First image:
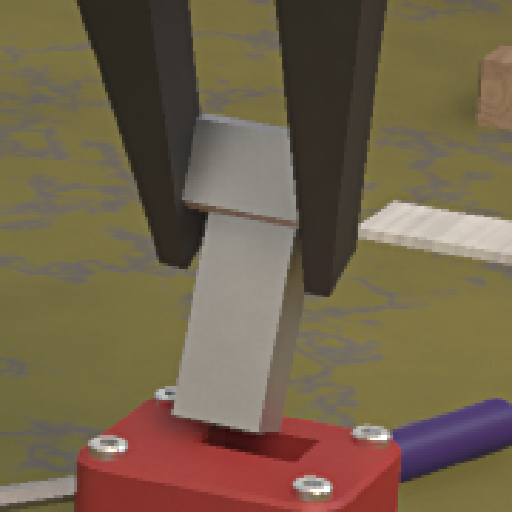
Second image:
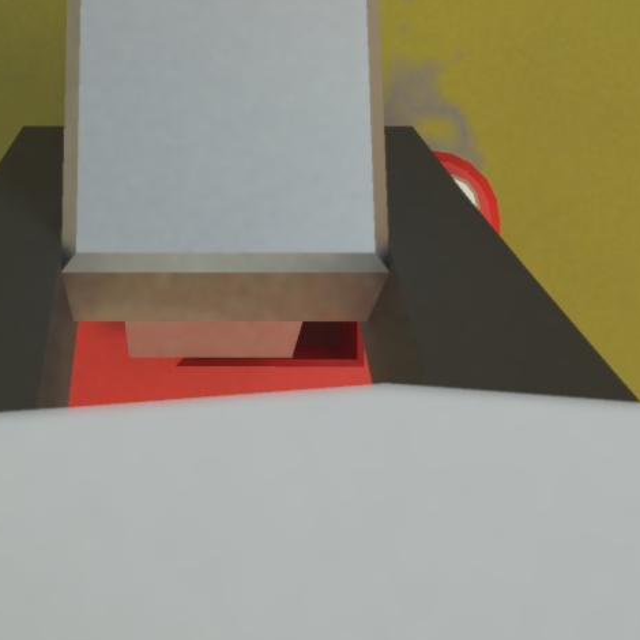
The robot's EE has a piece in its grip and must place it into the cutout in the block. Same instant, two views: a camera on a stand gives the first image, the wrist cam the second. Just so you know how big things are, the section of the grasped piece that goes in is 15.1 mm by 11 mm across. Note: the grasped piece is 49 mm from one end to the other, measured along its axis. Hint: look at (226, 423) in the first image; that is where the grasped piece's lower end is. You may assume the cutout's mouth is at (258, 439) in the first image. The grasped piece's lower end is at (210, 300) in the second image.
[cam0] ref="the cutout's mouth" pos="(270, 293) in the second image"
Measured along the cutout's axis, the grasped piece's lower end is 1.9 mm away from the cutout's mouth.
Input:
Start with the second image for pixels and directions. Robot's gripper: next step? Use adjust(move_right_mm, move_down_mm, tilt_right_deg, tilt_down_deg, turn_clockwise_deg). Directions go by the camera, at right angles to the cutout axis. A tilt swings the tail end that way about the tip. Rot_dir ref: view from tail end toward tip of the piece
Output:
adjust(5.7, -0.5, -1, 17, 0)

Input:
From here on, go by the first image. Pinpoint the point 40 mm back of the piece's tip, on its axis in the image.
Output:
(270, 181)

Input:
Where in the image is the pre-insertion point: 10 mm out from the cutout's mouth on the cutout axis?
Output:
(262, 381)

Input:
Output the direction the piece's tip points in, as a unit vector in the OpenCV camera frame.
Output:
[-0.18, 0.98, 0.04]

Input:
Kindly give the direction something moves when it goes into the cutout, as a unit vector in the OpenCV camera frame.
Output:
[-0.04, 0.95, 0.30]

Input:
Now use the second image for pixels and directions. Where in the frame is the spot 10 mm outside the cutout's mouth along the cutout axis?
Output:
(273, 297)

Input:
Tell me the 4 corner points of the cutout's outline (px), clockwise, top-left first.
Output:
(182, 227), (358, 227), (357, 360), (182, 359)

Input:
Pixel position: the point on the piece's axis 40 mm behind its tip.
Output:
(221, 158)

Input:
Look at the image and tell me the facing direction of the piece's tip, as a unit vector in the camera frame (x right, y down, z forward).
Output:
[0.00, 0.28, 0.96]

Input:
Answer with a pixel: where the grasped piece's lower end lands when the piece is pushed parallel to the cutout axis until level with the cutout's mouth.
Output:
(210, 299)

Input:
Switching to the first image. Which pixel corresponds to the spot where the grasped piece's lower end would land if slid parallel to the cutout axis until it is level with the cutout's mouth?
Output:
(225, 434)

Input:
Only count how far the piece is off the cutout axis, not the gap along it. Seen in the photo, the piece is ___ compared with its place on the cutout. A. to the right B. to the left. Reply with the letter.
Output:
B
